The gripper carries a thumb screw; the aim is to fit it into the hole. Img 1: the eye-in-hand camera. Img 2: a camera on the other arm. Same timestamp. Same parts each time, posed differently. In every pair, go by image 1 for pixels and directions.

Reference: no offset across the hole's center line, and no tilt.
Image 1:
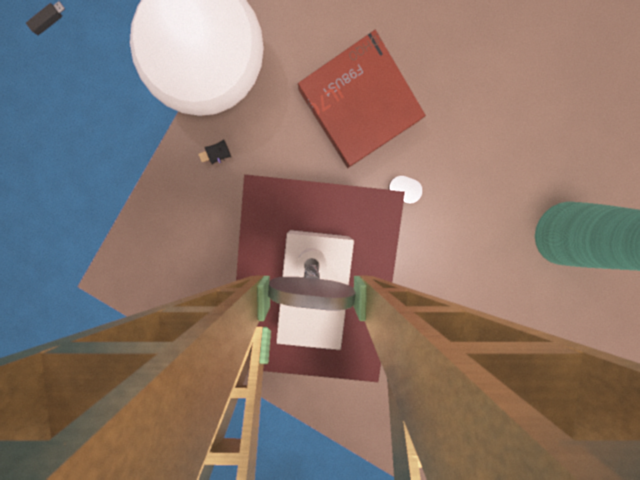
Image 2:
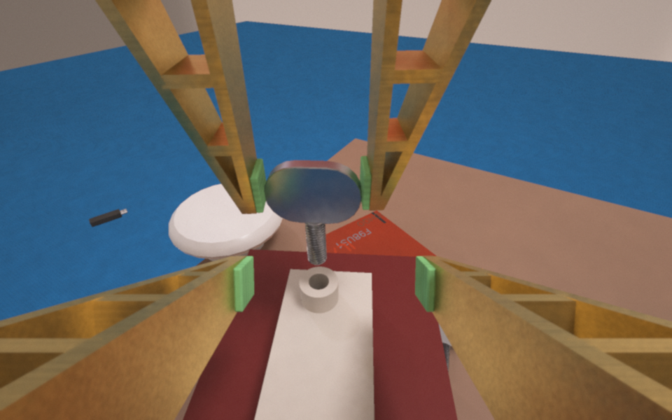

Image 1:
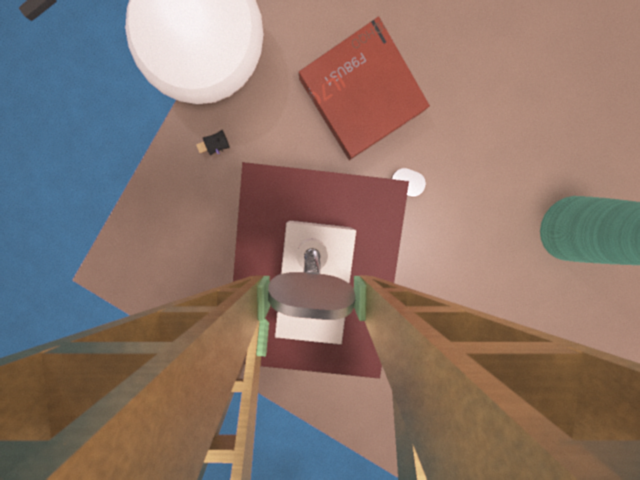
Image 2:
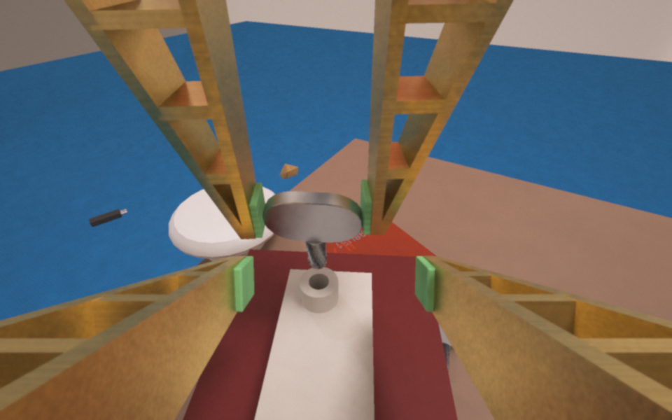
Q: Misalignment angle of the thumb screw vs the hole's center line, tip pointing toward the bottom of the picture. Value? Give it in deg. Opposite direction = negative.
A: -17
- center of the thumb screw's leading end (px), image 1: (312, 255)

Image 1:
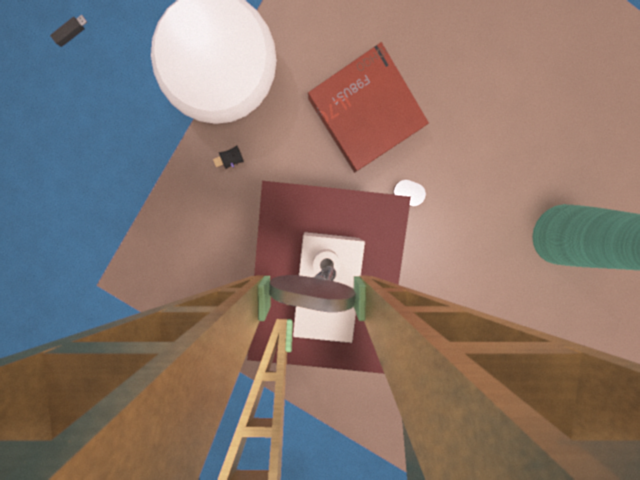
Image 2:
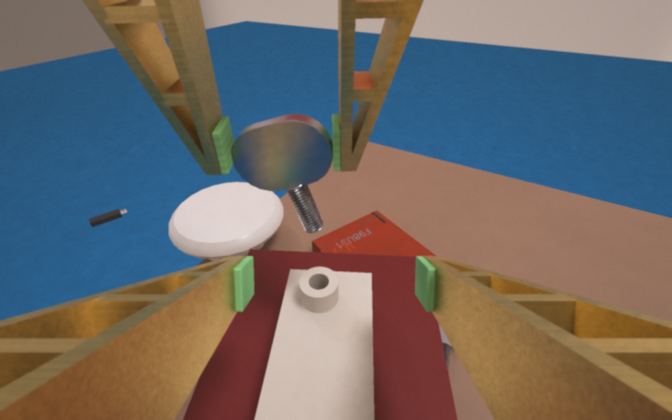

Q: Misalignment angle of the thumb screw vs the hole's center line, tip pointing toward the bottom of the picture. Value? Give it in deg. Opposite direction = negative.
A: 1
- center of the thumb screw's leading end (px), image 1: (329, 273)

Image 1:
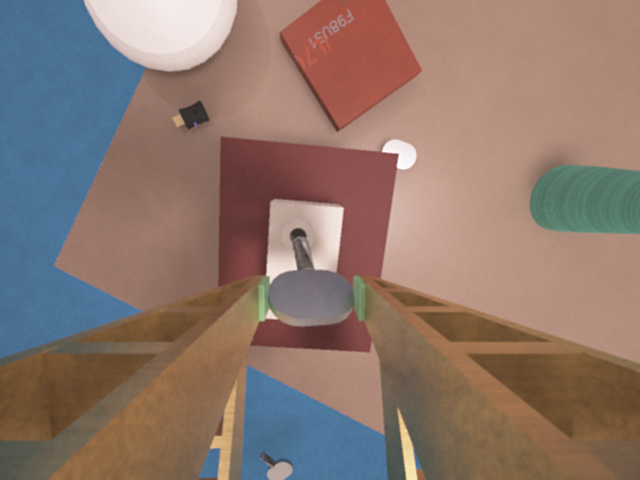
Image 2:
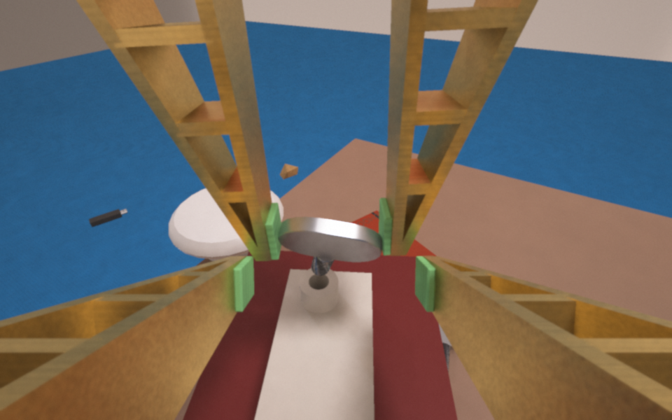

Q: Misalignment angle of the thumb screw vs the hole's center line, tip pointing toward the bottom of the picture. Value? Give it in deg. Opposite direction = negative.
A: -27
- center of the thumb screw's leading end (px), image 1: (300, 242)
